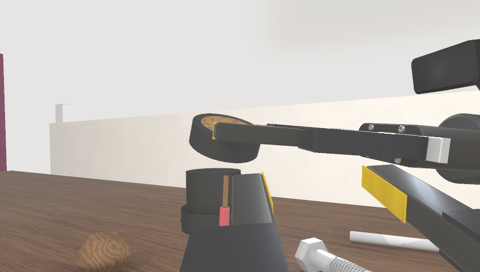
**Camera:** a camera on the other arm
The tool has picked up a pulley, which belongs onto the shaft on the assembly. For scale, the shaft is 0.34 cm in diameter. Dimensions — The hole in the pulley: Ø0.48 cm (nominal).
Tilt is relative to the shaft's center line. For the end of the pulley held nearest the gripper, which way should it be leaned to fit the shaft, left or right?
left
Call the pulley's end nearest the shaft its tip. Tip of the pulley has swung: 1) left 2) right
1
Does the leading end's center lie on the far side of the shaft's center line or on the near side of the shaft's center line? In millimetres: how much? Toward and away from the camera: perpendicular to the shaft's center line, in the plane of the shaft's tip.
Can't tell exactly from this view: somewhere between 1.0 mm to the near side and 15.0 mm to the far side. I'd look again from closer, or from another side.
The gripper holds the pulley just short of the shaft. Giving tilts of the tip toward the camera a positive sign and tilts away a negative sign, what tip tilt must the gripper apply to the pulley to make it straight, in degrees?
+17°
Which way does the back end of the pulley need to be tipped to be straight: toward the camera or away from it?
The back end needs to be tipped away from the camera.
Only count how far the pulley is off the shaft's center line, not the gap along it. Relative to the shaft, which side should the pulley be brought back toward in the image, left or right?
Right
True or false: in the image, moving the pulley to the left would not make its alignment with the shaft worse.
False
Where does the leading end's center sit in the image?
(223, 147)
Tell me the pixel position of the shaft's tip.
(226, 175)
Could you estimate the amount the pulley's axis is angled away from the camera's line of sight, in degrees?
68°
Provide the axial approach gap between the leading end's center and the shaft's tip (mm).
17.9 mm
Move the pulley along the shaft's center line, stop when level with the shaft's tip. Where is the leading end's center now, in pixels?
(222, 174)
